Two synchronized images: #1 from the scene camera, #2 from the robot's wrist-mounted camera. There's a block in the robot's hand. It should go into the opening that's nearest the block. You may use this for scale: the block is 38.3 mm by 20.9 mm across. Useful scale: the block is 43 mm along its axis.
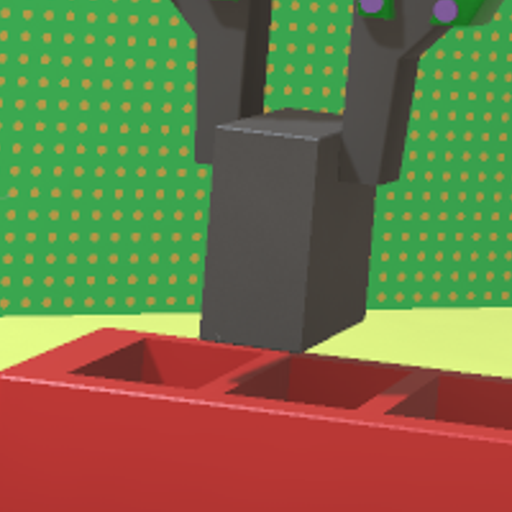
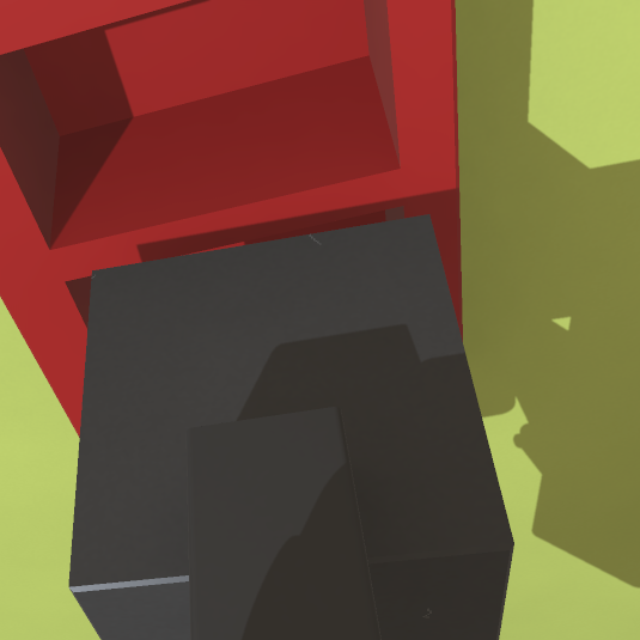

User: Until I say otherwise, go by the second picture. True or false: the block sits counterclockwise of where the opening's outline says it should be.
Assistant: False.
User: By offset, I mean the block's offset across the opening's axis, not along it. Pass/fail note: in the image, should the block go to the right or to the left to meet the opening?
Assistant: To the left
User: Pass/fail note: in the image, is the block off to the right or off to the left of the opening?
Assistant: Off to the right
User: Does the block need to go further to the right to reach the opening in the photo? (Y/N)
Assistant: N
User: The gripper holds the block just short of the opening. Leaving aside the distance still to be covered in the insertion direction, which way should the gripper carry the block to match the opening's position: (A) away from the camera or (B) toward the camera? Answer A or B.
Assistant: A
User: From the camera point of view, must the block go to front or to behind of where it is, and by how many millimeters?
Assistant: To behind, 10 mm
